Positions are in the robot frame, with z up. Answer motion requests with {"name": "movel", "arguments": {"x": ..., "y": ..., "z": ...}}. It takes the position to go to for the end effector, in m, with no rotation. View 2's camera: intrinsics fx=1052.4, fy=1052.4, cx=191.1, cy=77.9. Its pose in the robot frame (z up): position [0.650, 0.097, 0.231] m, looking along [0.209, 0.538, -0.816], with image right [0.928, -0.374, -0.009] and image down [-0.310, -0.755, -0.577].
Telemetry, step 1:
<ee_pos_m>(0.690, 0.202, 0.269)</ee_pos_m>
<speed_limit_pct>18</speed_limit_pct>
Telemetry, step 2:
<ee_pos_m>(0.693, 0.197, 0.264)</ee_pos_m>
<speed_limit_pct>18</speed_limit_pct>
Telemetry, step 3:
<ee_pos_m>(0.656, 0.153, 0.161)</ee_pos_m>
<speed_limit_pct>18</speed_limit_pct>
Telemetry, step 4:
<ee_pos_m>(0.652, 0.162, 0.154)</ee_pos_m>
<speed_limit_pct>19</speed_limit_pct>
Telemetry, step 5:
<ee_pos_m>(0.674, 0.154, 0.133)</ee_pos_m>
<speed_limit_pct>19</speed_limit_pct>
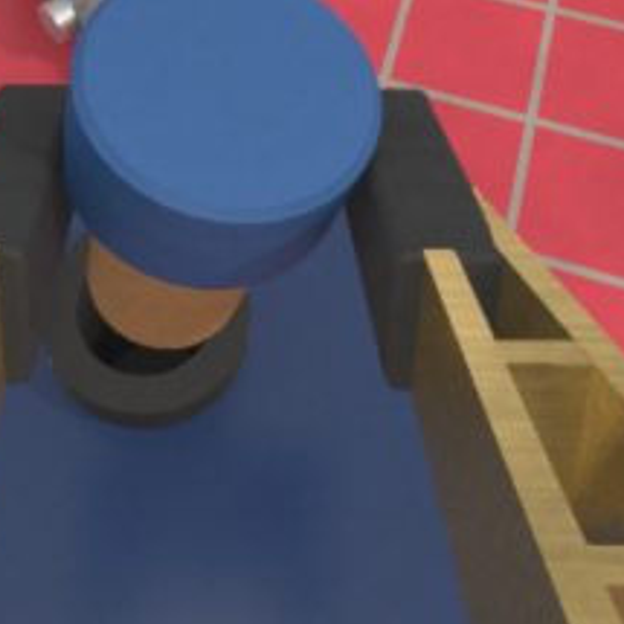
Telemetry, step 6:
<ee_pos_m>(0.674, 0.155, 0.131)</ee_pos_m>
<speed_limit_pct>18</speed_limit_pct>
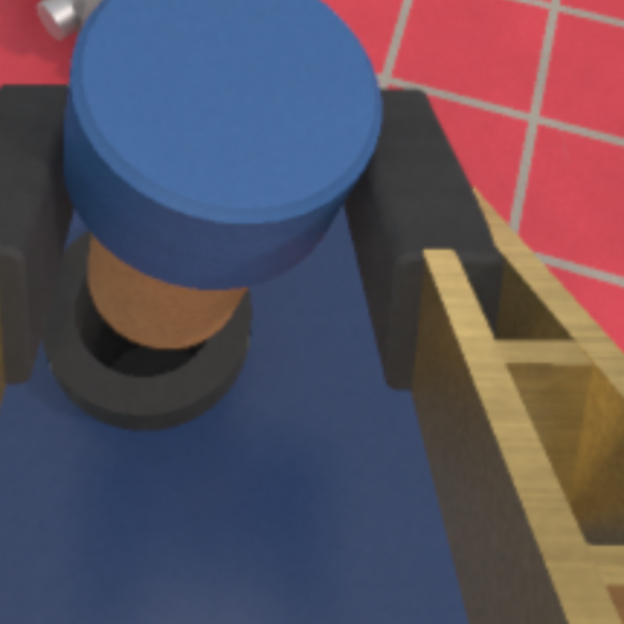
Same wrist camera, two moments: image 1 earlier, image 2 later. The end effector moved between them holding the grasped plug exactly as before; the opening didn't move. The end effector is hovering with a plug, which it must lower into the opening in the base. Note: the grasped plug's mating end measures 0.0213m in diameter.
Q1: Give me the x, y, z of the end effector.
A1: (0.674, 0.155, 0.131)
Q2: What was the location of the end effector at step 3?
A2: (0.656, 0.153, 0.161)
